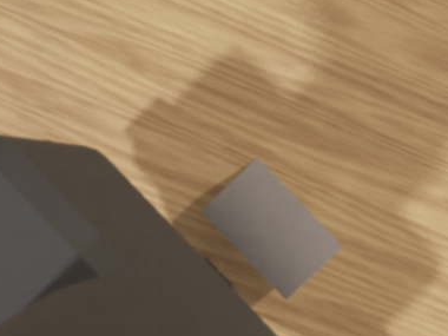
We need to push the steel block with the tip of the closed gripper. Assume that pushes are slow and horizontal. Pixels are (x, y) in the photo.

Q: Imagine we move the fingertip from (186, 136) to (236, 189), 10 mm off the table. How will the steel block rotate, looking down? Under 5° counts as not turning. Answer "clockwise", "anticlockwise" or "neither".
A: neither
